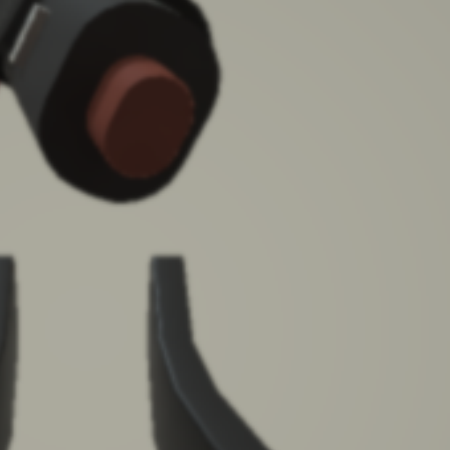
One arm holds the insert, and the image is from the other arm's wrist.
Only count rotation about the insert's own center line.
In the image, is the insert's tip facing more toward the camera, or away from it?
toward

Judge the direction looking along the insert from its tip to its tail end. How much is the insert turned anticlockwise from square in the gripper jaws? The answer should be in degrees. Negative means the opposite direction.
4

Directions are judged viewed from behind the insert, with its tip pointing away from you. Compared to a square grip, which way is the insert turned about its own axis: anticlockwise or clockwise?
clockwise
